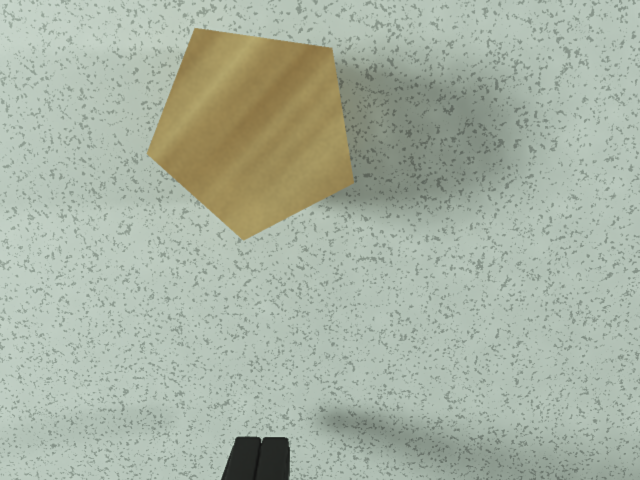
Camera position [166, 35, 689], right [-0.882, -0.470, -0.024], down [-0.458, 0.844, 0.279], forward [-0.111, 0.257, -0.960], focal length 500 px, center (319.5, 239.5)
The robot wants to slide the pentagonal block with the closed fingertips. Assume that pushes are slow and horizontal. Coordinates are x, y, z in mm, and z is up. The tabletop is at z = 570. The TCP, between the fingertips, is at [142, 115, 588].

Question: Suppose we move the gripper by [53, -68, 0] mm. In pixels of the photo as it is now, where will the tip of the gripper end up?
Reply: [173, 78]

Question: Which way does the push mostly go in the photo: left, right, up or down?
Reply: up

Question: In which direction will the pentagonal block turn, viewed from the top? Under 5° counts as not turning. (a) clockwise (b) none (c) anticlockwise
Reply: a
